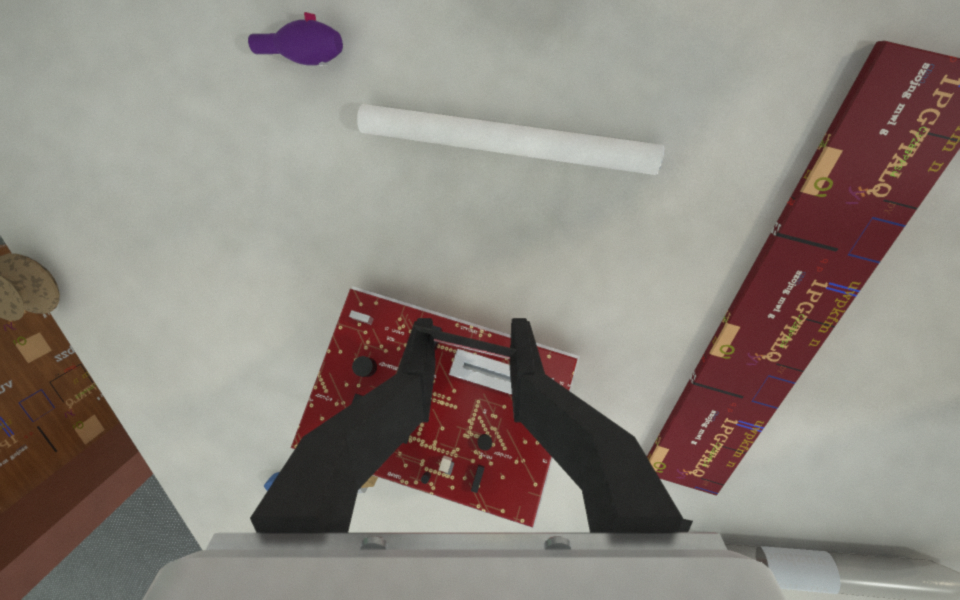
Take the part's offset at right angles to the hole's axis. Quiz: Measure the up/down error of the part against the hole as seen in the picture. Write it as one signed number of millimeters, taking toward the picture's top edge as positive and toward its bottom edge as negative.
+10 mm

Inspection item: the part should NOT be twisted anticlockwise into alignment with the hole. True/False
True

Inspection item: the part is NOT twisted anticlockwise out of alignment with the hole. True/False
False

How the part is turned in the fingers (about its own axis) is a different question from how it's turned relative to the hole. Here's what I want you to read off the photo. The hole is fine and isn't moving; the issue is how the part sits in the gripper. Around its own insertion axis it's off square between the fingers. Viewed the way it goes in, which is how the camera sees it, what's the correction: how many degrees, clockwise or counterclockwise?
13 degrees counterclockwise

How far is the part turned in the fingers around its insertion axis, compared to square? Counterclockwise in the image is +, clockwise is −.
-13°

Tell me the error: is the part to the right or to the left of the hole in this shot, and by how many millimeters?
To the left, 13 millimeters
